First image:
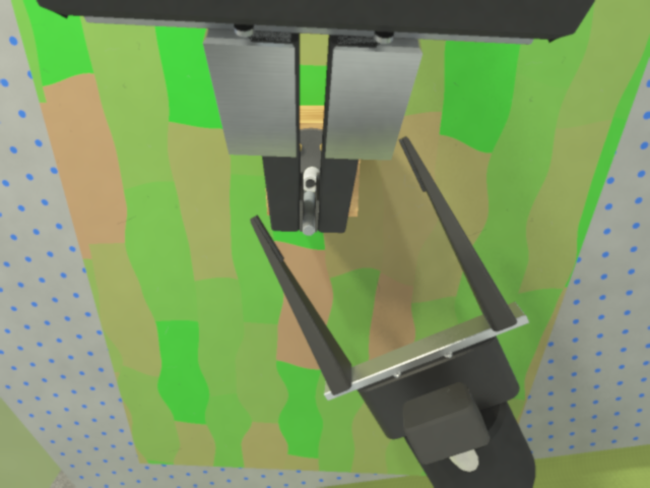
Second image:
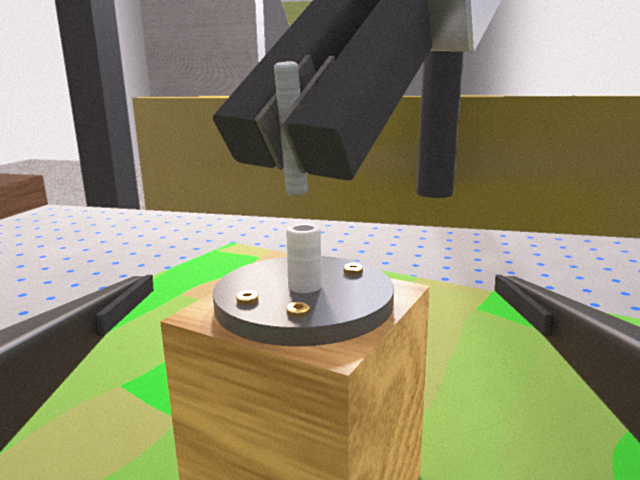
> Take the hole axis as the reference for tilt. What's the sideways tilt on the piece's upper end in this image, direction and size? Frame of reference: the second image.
Left, 3.0°
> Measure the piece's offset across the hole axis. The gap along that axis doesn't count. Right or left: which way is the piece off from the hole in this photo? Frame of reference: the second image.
It's off to the left.
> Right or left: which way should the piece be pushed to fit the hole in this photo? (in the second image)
It should be pushed to the right.
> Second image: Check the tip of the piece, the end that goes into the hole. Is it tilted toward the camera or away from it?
Away from it
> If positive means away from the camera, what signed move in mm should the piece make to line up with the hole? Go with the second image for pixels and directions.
+2.2 mm
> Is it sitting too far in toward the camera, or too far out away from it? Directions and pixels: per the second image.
Too far in toward the camera
